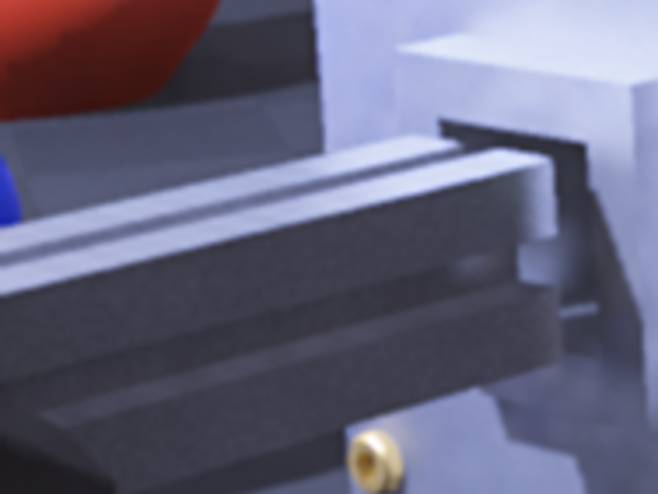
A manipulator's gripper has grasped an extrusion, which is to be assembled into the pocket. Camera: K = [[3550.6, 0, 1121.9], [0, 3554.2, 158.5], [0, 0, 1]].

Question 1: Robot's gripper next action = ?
It's lined up and straight, so slide it straight in.
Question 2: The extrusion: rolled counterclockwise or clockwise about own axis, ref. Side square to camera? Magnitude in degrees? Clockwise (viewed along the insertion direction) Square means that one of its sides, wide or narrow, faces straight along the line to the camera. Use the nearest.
Clockwise, 17°
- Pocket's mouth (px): x=518, y=237
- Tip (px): x=487, y=247
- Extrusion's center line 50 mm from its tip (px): x=49, y=363
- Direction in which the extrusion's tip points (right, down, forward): [0.62, -0.18, 0.76]
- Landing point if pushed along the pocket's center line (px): x=518, y=239
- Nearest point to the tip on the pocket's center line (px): x=487, y=245
